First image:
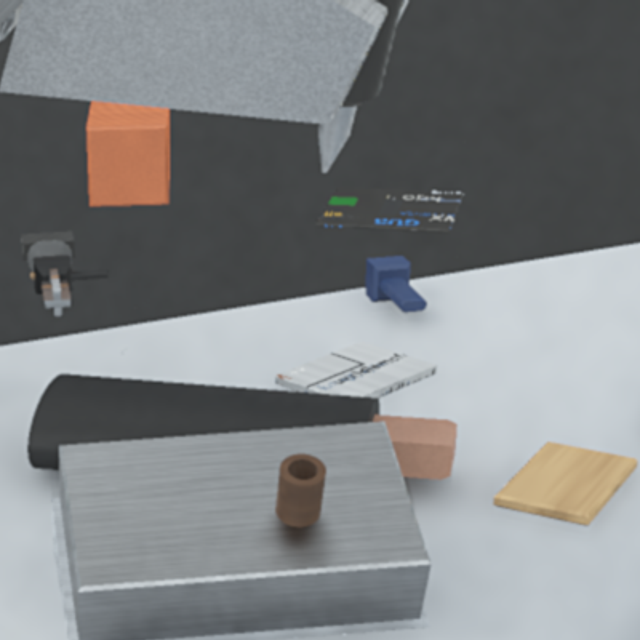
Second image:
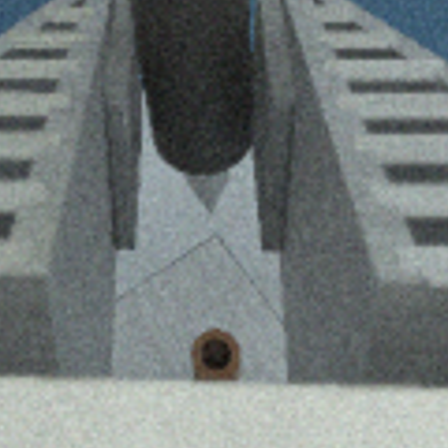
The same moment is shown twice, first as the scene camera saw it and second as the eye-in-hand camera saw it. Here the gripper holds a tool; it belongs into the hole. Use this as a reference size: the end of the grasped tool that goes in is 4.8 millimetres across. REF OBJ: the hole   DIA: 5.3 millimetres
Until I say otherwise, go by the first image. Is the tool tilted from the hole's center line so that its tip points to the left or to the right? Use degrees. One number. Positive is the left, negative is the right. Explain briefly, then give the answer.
Tip at (324, 171)
10 mm back along its center line: (337, 114)
If it were straight, that would be at (330, 113)
The difference has a component of 7.0 px to the right
At about 6.84 px/mm, that's 7.0 / 6.84 = 1.0 mm
Its back end leans asin(1.0 / 10) = 6° that way, so its tip points to the left
So: 6
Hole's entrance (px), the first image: (302, 469)
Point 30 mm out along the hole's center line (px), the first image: (318, 336)
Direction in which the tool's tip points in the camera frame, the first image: [-0.09, 0.67, 0.74]
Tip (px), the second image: (211, 209)
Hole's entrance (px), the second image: (215, 354)
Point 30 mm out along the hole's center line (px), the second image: (213, 289)
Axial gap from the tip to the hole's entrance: 61.1 mm
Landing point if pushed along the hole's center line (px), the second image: (216, 367)
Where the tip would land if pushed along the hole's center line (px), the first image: (291, 465)
